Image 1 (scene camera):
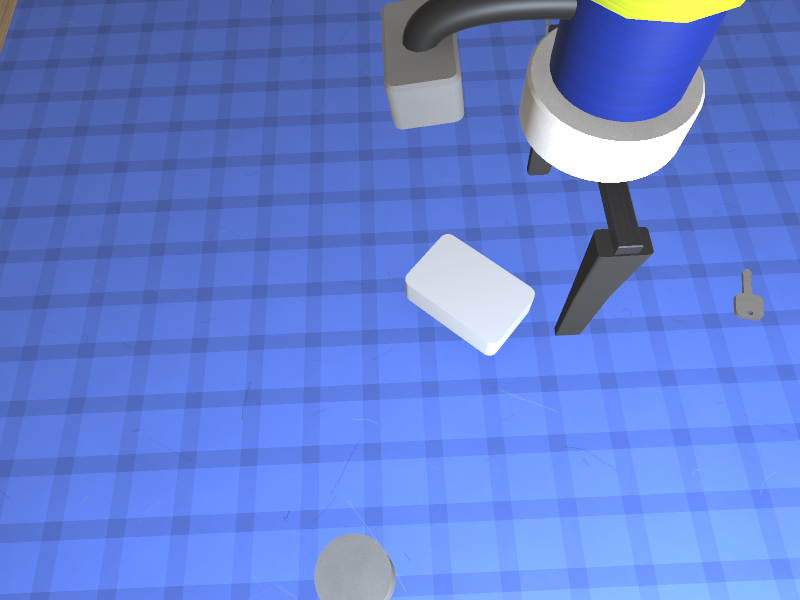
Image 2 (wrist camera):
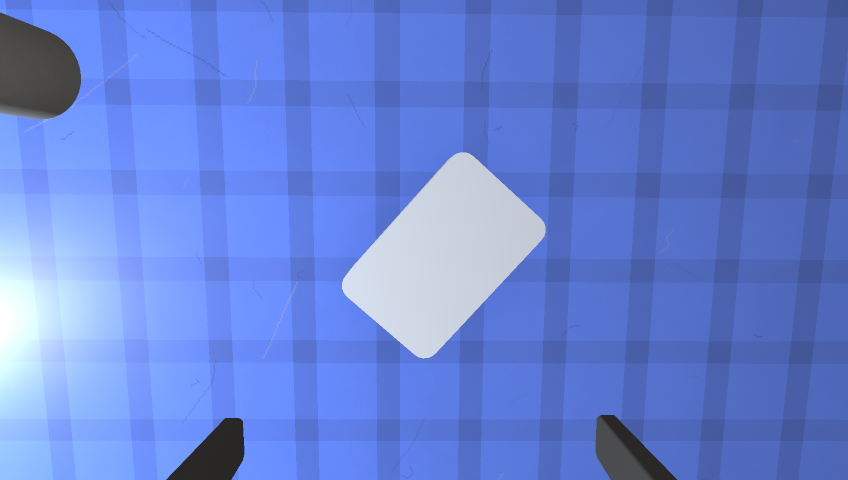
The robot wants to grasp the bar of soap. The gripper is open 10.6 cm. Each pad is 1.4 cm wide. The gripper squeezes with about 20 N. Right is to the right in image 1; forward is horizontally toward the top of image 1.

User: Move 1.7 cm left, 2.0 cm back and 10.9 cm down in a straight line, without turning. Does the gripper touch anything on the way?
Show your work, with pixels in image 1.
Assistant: Path of the gripper's tip: [551, 246] to [503, 345]
Height above the table: 9.0 cm to -1.9 cm
After 9.4 cm, a finger hits the table at [507, 266].
Answer: Yes
